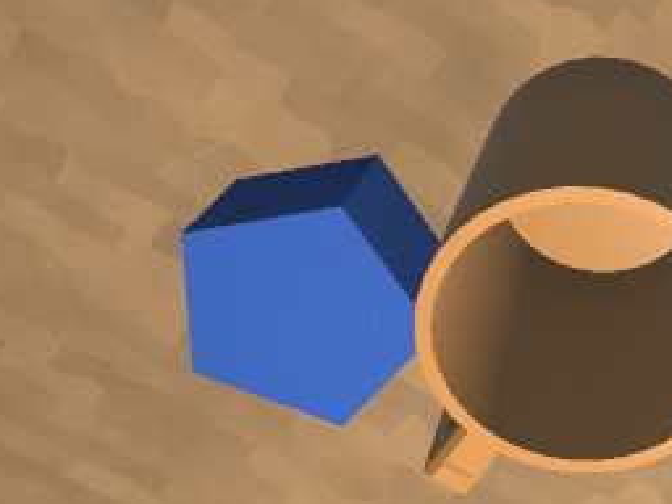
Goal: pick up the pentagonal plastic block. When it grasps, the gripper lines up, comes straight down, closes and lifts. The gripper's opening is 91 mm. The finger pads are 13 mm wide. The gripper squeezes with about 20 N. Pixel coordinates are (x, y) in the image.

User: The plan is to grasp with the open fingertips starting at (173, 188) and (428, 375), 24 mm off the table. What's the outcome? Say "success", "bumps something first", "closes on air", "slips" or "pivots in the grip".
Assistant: success
